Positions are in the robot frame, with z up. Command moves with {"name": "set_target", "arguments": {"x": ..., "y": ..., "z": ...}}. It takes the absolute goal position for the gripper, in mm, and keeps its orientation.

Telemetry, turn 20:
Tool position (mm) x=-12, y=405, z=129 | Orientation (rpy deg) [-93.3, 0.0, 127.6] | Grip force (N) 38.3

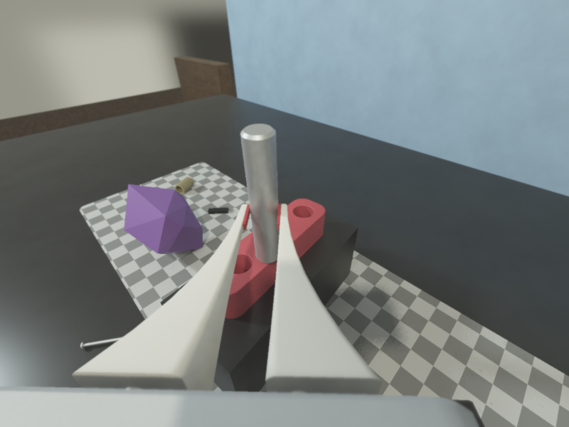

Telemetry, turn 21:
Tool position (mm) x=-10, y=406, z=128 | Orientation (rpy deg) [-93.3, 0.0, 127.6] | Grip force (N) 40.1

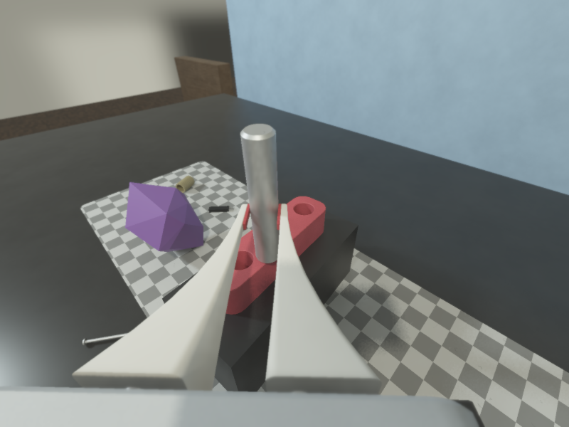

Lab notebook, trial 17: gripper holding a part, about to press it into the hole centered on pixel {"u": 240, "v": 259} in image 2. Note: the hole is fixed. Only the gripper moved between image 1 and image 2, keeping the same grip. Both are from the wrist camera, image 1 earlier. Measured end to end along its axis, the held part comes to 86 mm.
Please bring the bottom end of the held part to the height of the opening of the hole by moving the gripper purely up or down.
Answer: {"name": "set_target", "arguments": {"x": -10, "y": 406, "z": 125}}
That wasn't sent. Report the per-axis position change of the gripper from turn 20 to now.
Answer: x=2, y=1, z=-1
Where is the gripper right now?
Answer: x=-10, y=406, z=128
